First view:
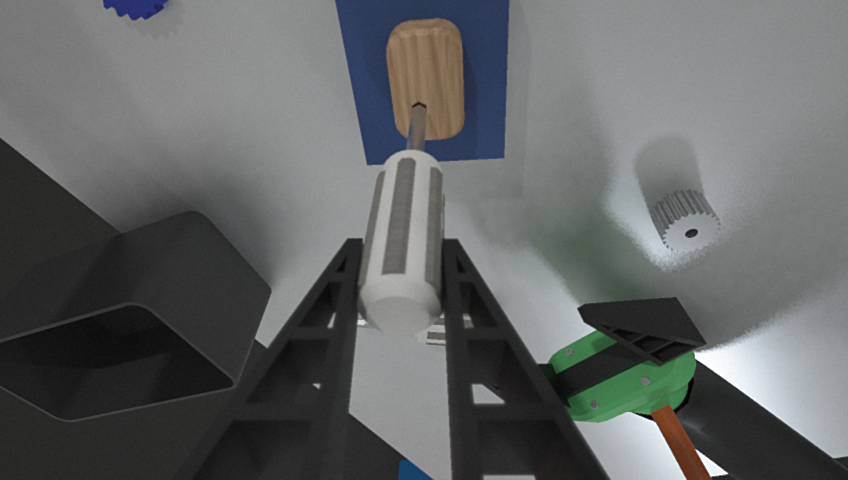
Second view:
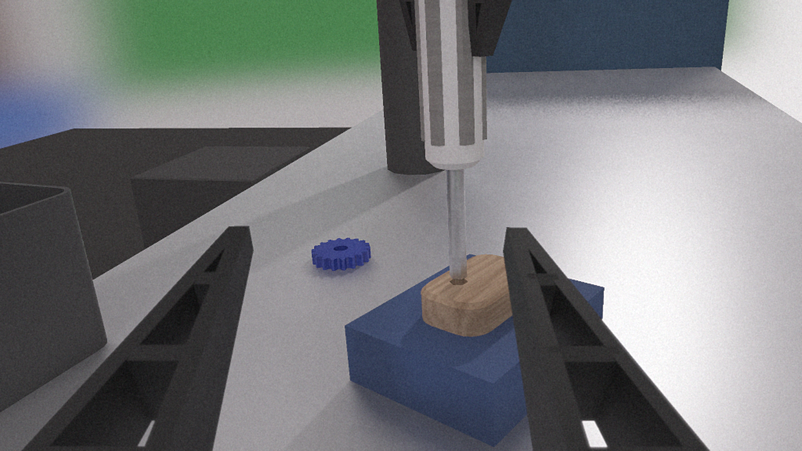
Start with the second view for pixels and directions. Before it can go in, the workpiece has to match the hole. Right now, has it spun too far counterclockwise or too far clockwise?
clockwise

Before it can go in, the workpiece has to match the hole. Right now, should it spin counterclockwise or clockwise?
counterclockwise
